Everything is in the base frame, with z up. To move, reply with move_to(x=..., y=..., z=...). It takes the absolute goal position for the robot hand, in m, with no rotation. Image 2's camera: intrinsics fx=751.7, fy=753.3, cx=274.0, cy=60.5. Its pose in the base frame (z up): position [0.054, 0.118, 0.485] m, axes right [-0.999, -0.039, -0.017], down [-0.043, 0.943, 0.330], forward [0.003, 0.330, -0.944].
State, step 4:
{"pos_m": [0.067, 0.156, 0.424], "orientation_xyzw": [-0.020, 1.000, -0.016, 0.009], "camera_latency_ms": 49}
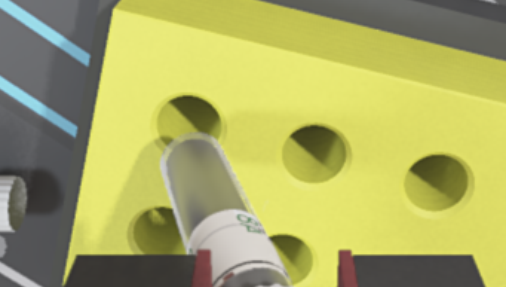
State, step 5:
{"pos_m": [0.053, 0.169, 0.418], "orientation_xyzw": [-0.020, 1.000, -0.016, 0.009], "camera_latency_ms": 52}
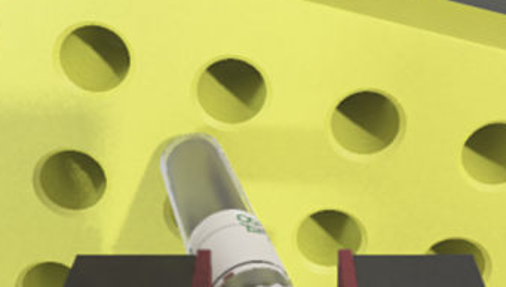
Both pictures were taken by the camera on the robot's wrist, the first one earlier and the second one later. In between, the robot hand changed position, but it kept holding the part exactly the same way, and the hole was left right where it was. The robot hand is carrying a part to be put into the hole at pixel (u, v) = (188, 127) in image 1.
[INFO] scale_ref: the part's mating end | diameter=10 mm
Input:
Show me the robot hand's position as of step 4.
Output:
[0.067, 0.156, 0.424]
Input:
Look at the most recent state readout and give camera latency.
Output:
52 ms
